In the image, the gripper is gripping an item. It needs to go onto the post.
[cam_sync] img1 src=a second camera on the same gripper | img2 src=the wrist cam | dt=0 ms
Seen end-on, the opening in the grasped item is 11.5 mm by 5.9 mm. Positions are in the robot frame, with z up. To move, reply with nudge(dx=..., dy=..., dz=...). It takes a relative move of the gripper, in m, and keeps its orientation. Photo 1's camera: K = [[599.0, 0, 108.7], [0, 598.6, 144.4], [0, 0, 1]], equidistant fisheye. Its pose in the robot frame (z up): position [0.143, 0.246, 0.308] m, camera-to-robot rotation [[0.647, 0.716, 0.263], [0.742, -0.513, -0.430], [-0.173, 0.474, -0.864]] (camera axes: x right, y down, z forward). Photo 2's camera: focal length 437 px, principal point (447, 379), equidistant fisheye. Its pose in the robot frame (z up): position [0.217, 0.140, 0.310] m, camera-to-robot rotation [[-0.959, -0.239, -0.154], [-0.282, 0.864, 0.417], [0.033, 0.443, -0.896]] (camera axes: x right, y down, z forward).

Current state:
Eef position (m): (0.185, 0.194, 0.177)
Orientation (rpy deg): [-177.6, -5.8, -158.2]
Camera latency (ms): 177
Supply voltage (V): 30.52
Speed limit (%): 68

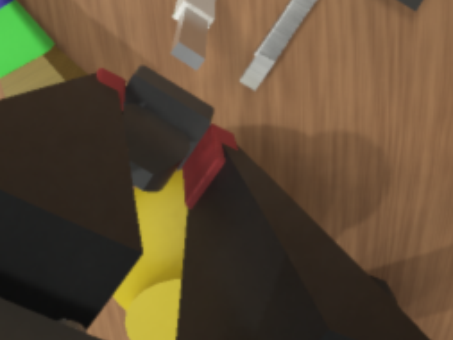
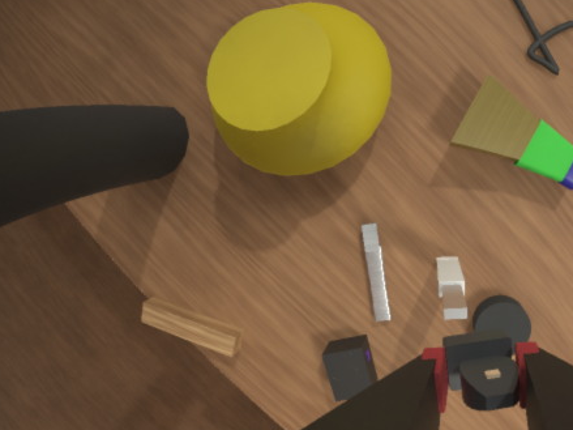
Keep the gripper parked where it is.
nudge(dx=0.000, dy=0.000, dz=0.000)
